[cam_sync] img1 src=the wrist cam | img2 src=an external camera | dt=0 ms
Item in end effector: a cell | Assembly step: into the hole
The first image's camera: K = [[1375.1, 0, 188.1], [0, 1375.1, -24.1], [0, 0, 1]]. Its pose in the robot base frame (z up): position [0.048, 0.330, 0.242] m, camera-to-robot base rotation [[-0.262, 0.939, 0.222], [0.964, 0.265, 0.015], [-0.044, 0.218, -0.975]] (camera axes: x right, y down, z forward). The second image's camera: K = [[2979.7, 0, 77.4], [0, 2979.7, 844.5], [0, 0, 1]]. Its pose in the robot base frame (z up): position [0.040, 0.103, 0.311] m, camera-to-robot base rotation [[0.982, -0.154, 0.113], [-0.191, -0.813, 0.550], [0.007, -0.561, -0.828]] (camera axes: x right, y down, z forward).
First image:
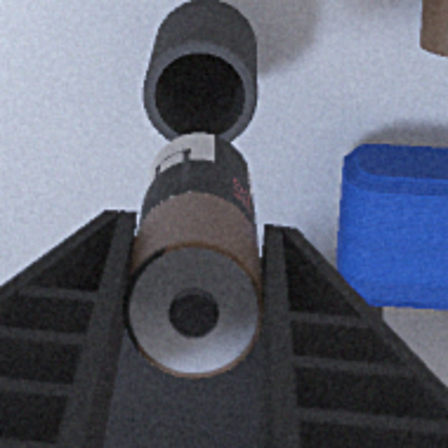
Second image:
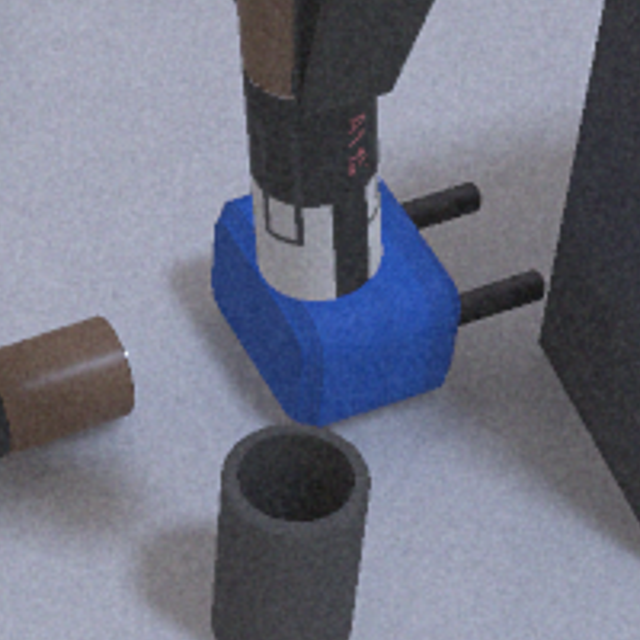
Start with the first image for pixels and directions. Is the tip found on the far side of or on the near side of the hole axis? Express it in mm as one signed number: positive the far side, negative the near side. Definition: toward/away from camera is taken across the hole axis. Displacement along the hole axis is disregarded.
0.8
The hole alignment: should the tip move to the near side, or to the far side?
Near side
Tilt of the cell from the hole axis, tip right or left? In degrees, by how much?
Left, 1°
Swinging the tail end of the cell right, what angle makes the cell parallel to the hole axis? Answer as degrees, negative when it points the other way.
-1
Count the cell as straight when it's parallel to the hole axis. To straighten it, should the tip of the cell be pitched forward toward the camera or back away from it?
The tip should be pitched forward toward the camera.
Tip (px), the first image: [199, 183]
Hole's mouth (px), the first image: [199, 96]
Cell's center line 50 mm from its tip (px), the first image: [193, 311]
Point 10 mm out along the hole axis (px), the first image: [197, 115]
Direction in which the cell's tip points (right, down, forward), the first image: [0.02, -0.10, 0.99]
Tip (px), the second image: [319, 256]
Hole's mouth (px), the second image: [296, 477]
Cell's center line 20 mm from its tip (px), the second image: [312, 128]
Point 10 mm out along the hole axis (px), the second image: [301, 422]
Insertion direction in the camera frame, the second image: [-0.01, 0.56, 0.83]
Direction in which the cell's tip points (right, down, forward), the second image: [0.11, 0.53, 0.84]
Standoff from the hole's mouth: 36.5 mm
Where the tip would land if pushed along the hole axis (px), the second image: [297, 467]
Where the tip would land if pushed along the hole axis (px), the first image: [207, 101]
